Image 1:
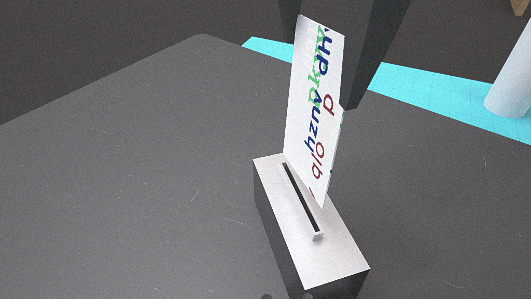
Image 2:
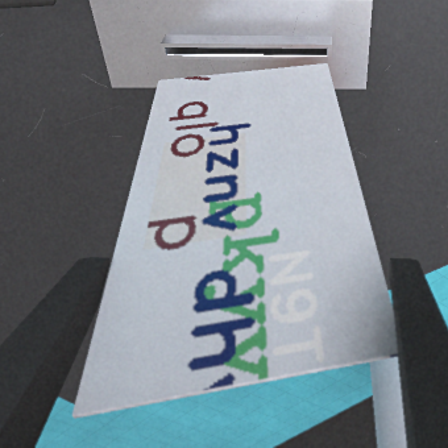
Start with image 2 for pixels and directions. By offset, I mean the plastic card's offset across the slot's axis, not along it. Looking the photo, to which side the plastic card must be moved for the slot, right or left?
Left
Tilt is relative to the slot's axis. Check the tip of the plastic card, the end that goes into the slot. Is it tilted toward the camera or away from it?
Toward the camera
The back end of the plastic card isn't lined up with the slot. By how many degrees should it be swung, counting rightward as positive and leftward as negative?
-9.4°
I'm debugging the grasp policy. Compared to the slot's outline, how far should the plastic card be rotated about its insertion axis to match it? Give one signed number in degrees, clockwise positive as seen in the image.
2.2°
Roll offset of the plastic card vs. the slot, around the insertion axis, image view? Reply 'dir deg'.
ccw 2.2
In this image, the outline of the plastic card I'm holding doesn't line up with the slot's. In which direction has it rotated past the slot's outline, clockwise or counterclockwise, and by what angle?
Counterclockwise, 2.2°.
